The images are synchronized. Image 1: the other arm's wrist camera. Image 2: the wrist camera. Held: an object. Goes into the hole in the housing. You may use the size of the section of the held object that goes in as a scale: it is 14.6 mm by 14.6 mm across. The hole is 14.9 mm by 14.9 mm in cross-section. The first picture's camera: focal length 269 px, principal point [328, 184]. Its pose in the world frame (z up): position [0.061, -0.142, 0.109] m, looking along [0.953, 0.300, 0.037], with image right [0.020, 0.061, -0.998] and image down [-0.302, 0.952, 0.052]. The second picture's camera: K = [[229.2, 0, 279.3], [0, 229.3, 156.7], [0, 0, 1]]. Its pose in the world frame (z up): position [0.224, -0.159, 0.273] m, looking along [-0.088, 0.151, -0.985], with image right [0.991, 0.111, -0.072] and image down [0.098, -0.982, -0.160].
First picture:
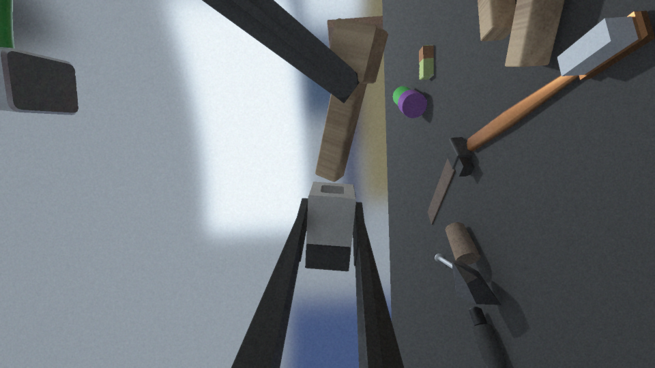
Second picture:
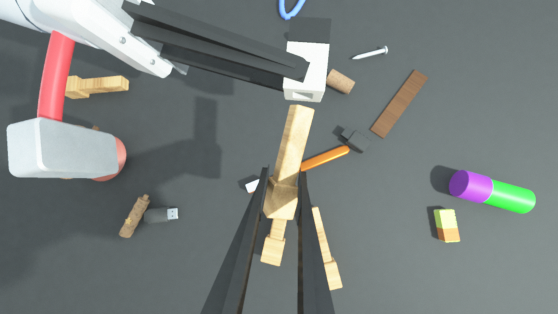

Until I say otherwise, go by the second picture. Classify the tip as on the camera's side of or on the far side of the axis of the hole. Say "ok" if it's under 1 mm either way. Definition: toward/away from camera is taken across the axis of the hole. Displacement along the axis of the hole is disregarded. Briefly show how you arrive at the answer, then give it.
The second picture: tip at [302, 107], hole at [302, 95]
The first picture: tip at [329, 175], hole at [332, 189]
Let g be the gap along the axis, d the offset away from the second picture's camera, and s the offset to the right in the second picture
s ≈ 0.2 mm
In the second picture it looks 7.9 mm out along the axis: 0.96 g + 0.29 d = 7.9
In the first picture it looks -2.7 mm across the axis (right is positive): 1.0 d - 0.01 s = -2.7
Solving: g = 9.0 mm, d = -2.7 mm
Answer: camera's side

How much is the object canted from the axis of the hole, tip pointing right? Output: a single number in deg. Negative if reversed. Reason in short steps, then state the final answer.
Tip at [302, 107]
50 mm back along its center line: [285, 173]
If it were straight, that would be at [295, 176]
The difference has a component of 10.2 px left
At about 1.37 px/mm, that's 10.2 / 1.37 = 7.4 mm
Its tail end leans asin(7.4 / 50) = 9° that way, so its tip points right
Answer: 9

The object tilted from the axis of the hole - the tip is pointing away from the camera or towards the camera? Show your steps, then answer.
If it were straight, the object would be seen about 76° from end-on
It's seen about 84° from end-on
Its tail end leans 84 - 76 = 8° away from the camera, so its tip points towards the camera
Answer: towards

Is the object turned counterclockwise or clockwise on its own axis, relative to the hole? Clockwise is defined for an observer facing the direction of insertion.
clockwise

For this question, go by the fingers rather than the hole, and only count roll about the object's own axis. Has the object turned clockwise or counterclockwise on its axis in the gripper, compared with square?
clockwise
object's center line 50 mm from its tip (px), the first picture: [348, 92]
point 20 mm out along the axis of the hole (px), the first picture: [335, 158]
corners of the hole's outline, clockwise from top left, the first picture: [321, 184], [344, 186], [344, 194], [320, 192]
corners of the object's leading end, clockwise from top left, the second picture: [290, 104], [297, 104], [314, 109], [306, 109]
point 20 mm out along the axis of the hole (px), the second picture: [300, 122]
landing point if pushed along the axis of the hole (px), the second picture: [303, 94]
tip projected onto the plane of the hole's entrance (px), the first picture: [328, 188]

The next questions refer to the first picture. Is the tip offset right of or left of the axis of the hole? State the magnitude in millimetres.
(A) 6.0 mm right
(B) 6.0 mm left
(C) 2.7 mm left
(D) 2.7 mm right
C

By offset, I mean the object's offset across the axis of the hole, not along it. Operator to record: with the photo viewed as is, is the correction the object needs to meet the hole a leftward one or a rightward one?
Rightward
